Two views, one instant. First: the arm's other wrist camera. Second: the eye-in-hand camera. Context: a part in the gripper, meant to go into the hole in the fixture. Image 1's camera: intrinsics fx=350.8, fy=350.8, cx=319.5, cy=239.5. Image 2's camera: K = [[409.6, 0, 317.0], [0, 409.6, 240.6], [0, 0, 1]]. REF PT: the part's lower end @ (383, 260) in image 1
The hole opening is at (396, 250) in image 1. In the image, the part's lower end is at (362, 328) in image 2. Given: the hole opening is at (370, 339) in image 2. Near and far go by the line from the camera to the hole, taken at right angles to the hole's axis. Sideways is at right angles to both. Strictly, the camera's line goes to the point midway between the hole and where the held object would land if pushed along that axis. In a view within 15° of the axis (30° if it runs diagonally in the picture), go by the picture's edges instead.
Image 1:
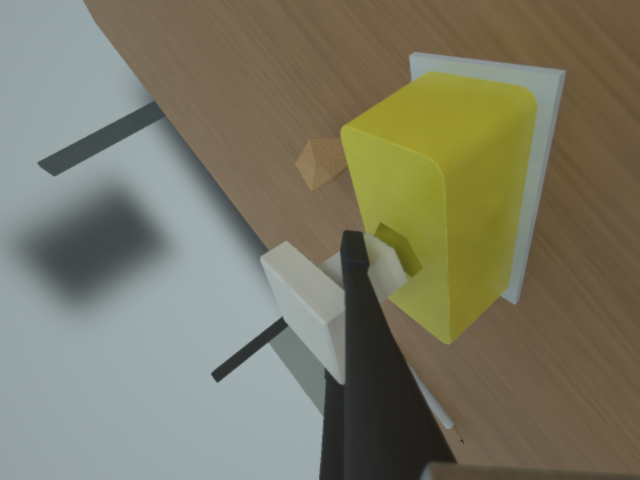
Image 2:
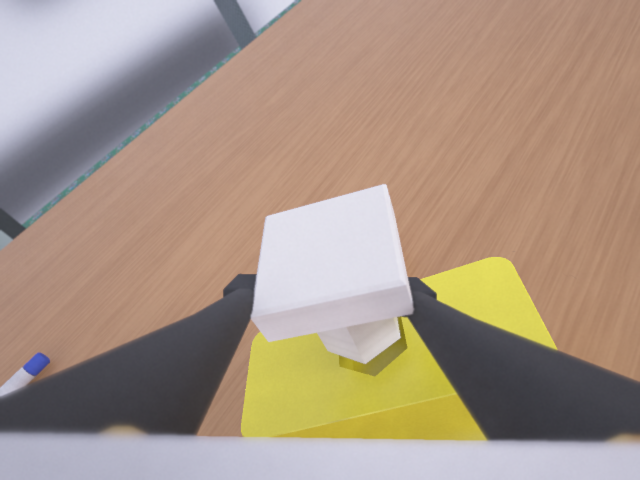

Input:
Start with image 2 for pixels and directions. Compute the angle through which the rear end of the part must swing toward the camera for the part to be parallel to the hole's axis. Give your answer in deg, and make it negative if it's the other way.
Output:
-4
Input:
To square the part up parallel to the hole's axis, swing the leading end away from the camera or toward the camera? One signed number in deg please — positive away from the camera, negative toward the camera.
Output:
-4
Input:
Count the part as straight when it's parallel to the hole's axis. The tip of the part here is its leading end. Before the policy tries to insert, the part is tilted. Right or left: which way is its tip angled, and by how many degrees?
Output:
Left, 6 degrees
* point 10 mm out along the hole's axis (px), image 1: (378, 264)
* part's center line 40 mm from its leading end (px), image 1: (304, 318)
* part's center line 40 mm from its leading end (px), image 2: (325, 248)
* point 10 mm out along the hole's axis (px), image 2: (359, 324)
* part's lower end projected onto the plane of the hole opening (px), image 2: (370, 339)
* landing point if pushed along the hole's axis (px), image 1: (396, 250)
